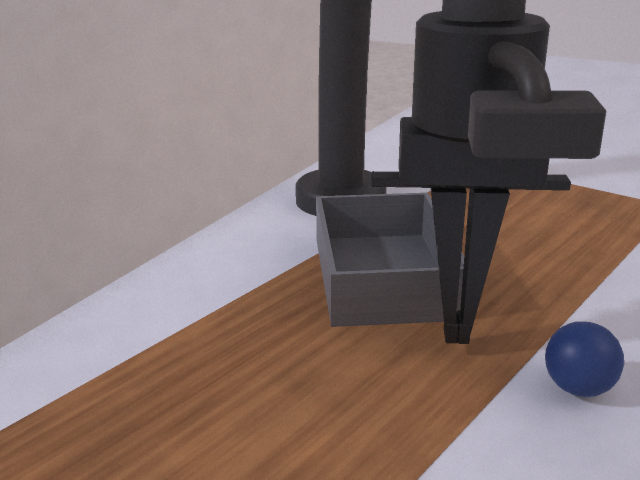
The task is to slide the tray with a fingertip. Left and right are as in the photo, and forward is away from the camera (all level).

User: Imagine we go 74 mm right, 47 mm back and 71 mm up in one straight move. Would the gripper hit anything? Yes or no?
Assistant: No
